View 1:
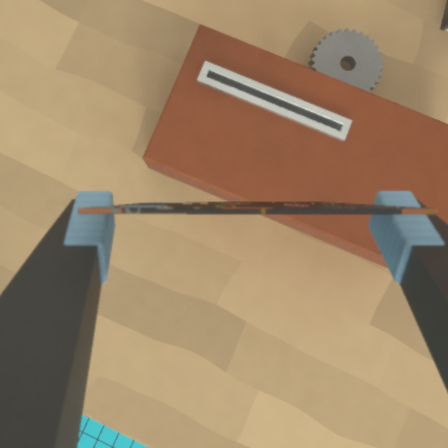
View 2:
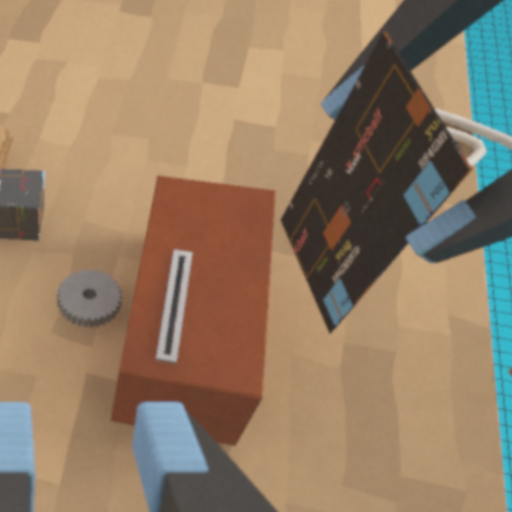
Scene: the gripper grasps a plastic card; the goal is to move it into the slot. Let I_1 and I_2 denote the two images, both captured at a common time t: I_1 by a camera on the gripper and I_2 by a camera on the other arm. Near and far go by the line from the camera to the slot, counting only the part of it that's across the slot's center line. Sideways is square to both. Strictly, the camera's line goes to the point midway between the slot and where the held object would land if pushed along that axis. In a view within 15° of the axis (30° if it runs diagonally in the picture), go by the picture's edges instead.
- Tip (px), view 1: x=237, y=203
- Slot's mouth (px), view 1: x=274, y=100
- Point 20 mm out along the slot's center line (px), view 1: x=285, y=87
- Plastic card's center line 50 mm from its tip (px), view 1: x=243, y=206
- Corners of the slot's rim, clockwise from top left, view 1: x=209, y=69, x=343, y=124, x=340, y=131, x=206, y=76
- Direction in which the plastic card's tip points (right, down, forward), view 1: [0.09, 0.08, 0.99]
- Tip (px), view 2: x=304, y=274
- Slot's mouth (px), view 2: x=175, y=302
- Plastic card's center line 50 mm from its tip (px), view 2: x=364, y=185
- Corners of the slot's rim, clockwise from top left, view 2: x=179, y=255, x=185, y=256, x=170, y=354, x=163, y=353
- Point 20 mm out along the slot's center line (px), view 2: x=182, y=274
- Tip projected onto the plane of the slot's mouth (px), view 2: x=279, y=322
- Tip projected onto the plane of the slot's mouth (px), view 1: x=226, y=204
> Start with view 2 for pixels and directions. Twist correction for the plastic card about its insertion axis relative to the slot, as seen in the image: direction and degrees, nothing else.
clockwise 23°
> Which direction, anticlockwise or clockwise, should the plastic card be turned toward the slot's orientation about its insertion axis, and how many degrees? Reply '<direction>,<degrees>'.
clockwise,23
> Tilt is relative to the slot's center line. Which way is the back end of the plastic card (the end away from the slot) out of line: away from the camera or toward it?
Toward it
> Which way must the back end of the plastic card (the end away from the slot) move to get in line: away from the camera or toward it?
Away from the camera
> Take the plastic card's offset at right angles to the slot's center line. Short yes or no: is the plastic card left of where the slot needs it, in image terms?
No
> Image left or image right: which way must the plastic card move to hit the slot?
Image left
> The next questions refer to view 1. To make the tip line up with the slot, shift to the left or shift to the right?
Right
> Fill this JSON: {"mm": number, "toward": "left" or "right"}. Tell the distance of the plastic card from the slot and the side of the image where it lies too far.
{"mm": 19, "toward": "left"}
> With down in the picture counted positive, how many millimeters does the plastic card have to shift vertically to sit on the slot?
-40 mm
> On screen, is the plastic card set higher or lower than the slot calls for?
lower
